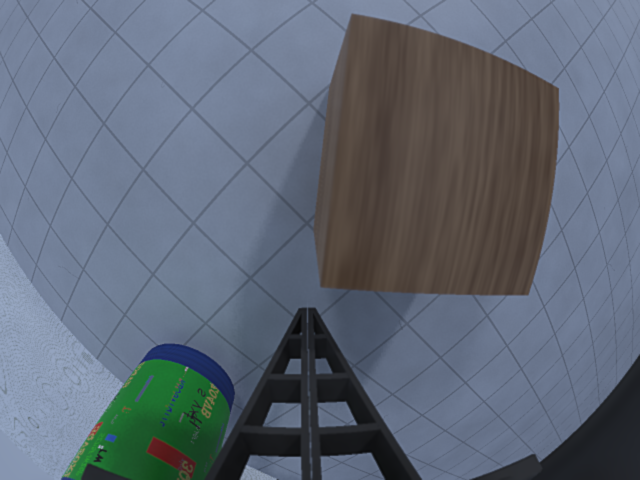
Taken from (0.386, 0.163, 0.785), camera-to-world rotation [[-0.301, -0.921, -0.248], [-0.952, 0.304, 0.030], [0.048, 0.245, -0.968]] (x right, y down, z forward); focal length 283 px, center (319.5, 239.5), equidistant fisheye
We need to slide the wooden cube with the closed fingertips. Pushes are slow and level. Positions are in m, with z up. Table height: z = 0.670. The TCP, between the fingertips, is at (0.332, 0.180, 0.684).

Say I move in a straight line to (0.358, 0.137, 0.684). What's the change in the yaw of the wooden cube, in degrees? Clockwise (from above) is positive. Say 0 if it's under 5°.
-9

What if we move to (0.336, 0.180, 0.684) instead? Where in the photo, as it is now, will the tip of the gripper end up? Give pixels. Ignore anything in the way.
(304, 308)
